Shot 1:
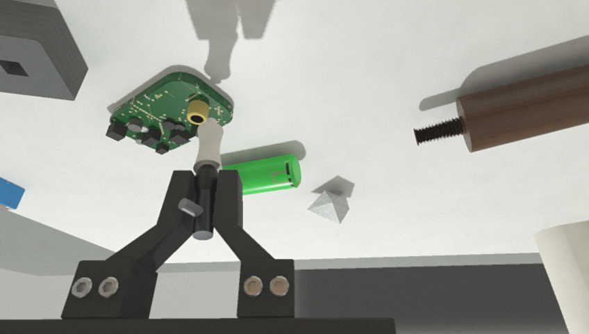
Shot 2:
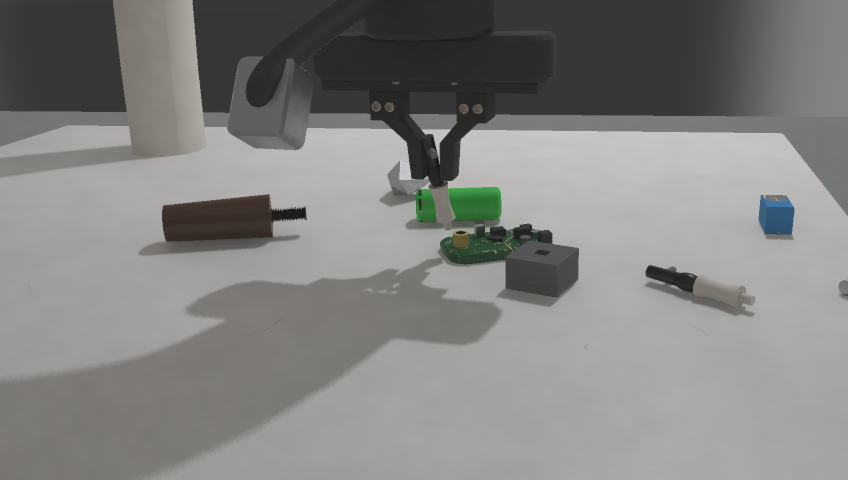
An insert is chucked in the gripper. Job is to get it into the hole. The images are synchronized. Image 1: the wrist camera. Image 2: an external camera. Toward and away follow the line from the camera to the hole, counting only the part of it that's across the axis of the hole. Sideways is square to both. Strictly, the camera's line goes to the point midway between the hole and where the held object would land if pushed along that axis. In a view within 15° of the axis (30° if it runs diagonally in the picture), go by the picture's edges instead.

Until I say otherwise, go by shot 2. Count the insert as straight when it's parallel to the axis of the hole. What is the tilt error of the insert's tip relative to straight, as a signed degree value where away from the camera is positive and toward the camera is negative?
+8.5°
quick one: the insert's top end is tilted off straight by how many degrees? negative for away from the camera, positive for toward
+8.5°
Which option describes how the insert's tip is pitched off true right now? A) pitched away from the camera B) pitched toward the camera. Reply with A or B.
A
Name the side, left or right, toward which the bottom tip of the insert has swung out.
right
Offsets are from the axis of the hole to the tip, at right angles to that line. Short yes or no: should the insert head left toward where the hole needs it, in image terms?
No
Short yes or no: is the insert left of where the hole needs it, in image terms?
Yes
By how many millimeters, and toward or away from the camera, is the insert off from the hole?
1 mm away from the camera.
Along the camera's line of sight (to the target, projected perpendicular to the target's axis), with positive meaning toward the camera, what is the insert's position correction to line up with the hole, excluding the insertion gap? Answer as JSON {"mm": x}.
{"mm": 1}
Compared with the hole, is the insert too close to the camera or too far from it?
Too far
